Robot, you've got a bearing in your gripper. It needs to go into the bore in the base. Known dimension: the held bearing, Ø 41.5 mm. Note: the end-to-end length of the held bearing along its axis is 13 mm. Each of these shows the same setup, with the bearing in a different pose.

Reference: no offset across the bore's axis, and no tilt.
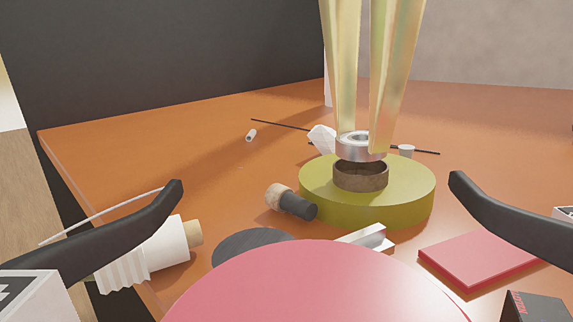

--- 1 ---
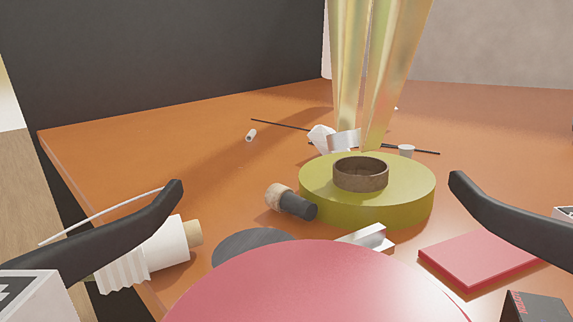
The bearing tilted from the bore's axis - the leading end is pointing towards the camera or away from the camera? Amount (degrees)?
Towards, 19°

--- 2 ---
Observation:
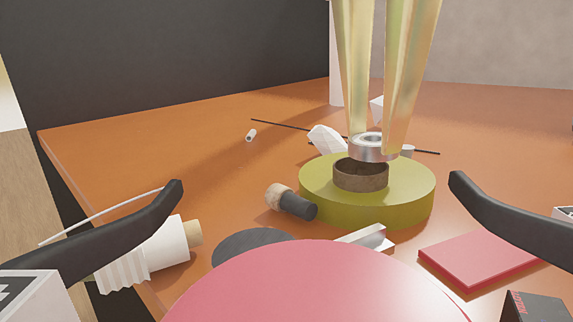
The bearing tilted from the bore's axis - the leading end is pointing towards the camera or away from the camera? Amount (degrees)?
0°

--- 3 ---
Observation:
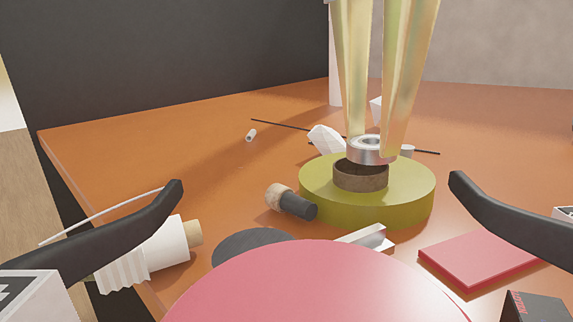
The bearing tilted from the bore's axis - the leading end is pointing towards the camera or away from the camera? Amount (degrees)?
0°

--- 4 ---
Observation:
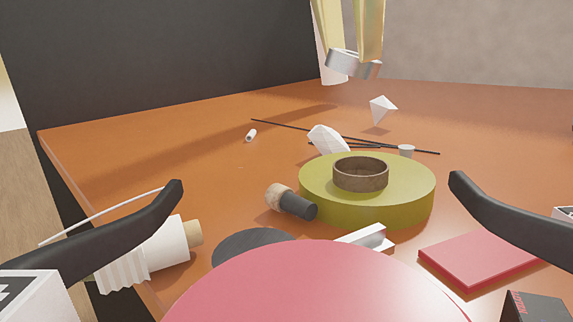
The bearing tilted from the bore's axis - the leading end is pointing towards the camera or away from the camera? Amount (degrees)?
Away, 2°

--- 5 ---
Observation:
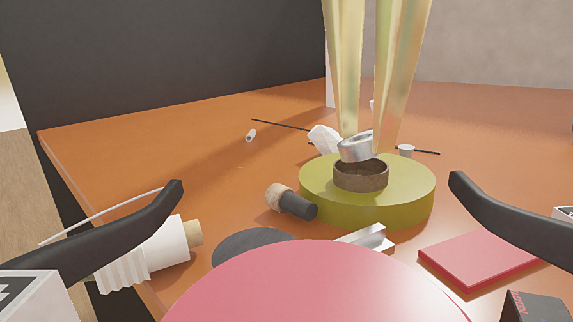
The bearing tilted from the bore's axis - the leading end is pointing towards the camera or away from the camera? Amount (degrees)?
Towards, 5°

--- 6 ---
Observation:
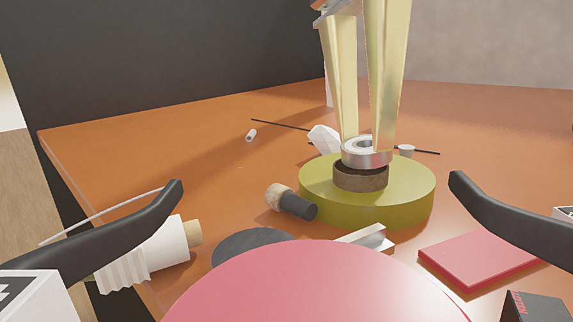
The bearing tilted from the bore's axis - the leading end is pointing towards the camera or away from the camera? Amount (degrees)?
Away, 4°

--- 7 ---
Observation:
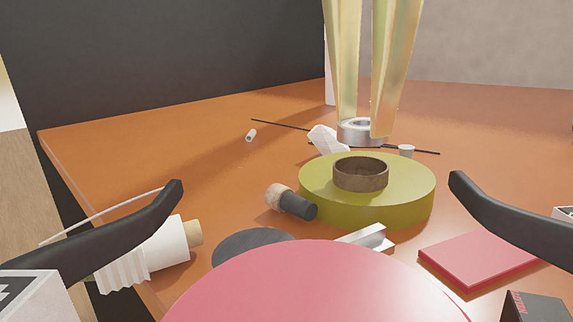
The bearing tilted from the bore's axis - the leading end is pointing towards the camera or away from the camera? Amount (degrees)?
0°
